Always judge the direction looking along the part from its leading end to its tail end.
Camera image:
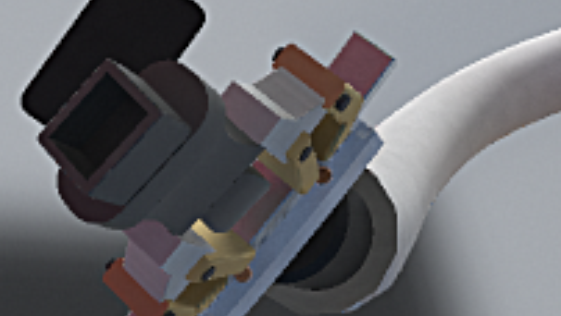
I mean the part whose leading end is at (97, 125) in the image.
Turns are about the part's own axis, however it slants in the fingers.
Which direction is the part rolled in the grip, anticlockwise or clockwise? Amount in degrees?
Clockwise, 4.8°
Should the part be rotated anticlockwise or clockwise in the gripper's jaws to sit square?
Anticlockwise
